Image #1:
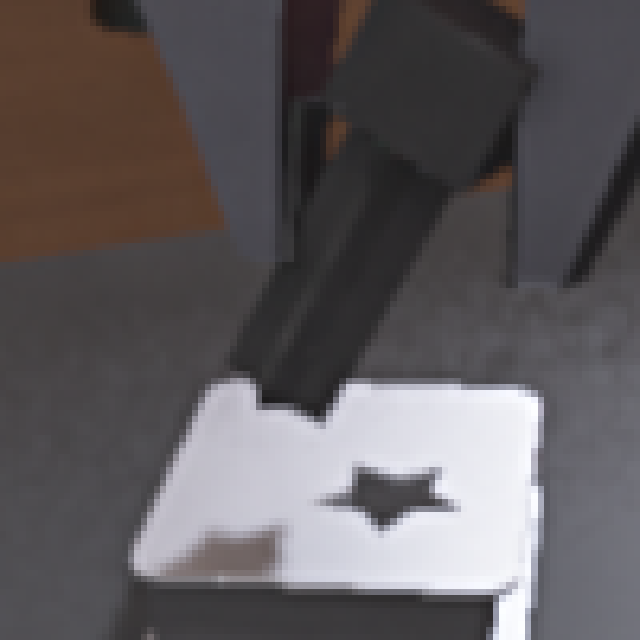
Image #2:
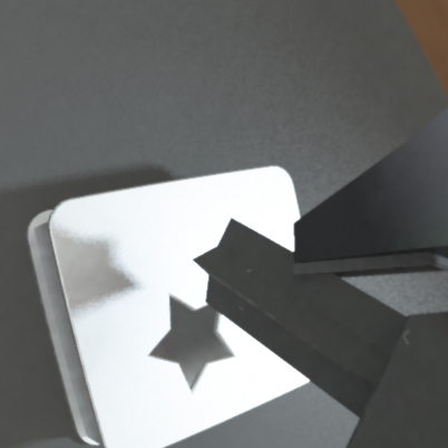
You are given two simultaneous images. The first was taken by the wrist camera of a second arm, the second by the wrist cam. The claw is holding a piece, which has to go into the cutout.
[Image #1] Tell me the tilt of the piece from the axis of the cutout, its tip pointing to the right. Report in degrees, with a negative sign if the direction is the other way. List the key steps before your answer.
Tip at [281, 389]
50 mm back along its center line: [420, 132]
If it were straight, that would be at [270, 95]
The difference has a component of 148.8 px to the right
At about 6.5 px/mm, that's 148.8 / 6.5 = 22.9 mm
Its back end leans asin(22.9 / 50) = 27° that way, so its tip points to the left
=> -27
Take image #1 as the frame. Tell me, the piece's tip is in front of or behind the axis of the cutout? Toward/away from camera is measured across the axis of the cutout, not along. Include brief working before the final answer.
Image #1: tip at [281, 389], cutout at [390, 494]
Image #2: tip at [228, 261], cutout at [194, 339]
Let g be the gap along the axis, d the offset away from image #1's camera, and s the offset to the right in image #1
s ≈ -17.3 mm
In image #1 it looks 17.5 mm out along the axis: 0.88 g + 0.47 d + 0.01 s = 17.5
In image #2 it looks -17.5 mm across the axis (down is positive): -0.51 d + 0.86 s = -17.5
Solving: g = 17.3 mm, d = 5.1 mm
=> Behind
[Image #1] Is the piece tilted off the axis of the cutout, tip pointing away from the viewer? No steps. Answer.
Yes
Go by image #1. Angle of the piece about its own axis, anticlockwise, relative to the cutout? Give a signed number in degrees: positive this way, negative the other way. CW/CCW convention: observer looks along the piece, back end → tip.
-15
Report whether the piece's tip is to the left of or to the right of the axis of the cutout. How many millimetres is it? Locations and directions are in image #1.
Left, 17.3 mm
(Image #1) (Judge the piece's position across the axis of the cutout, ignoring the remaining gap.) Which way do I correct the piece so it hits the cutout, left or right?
right
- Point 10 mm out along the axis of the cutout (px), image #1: [389, 440]
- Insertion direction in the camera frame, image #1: [-0.02, 0.89, 0.45]
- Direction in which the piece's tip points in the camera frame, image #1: [-0.48, 0.78, 0.40]
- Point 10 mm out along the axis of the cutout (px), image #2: [217, 341]
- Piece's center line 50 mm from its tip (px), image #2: [416, 383]
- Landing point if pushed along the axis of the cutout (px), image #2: [187, 265]
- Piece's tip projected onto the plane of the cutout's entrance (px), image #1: [286, 483]
